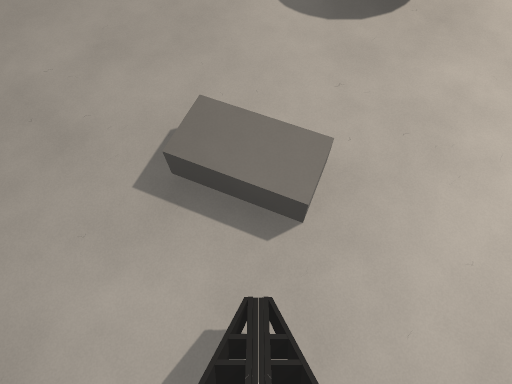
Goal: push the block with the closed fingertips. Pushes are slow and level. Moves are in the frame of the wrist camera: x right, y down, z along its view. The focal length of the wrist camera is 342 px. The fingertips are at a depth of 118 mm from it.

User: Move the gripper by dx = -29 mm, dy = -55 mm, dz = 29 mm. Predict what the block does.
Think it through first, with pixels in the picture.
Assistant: The push goes from (258, 306) to (190, 155).
In the picture, it goes mostly up.
The center of mass is at (249, 156). Projected to the push's height, it's at (249, 150).
The push's line passes left of the center of mass.
Pushing up, left of the center of mass, turns it clockwise.
Answer: It slides, and turns clockwise by about 15° (seen from above).
